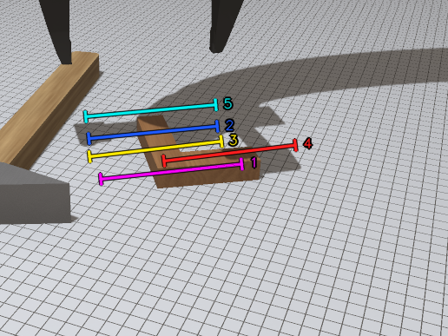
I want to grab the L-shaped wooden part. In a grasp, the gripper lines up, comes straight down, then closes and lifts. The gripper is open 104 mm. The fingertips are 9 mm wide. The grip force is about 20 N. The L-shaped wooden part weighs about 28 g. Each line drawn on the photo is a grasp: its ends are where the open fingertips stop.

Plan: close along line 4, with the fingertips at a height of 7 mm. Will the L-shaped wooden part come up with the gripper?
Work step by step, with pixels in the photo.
Open fingertips: (164, 160) and (295, 145)
Way in: a finger hits the L-shaped wooden part at (165, 152).
Answer: No
